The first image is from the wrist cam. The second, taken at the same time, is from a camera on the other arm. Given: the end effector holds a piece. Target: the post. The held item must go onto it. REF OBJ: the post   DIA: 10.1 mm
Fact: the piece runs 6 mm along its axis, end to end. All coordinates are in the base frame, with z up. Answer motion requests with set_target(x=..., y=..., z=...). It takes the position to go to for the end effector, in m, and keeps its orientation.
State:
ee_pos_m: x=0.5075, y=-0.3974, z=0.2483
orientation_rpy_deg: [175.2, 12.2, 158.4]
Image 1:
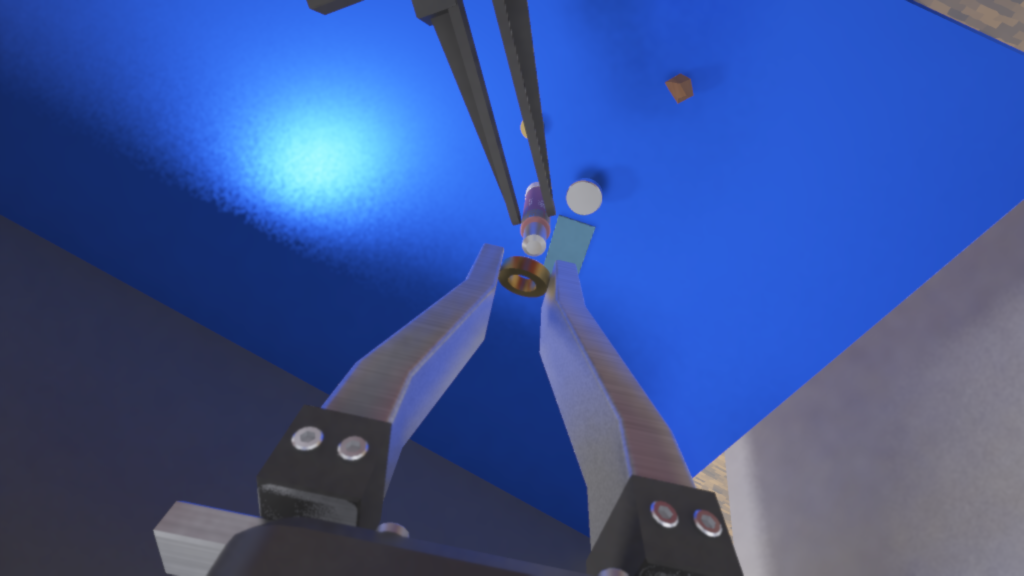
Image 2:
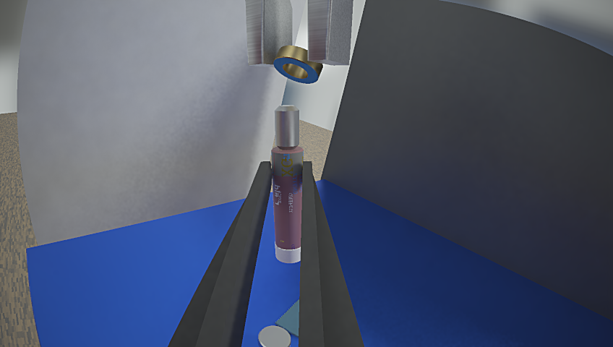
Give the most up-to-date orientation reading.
[175.2, 12.2, 158.4]
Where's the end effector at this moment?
x=0.5075, y=-0.3974, z=0.2483
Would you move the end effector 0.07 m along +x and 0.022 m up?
set_target(x=0.5775, y=-0.3974, z=0.2703)
